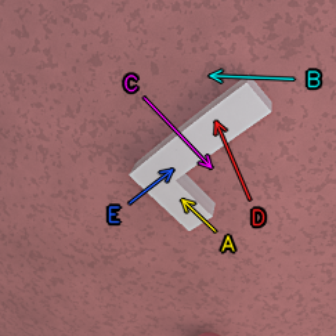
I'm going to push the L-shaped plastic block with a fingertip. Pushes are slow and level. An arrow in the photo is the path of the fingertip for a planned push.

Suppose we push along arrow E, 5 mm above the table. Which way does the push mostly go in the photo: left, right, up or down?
right

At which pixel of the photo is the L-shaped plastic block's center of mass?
[193, 156]

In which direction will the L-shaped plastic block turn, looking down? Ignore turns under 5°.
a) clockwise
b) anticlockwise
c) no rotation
c
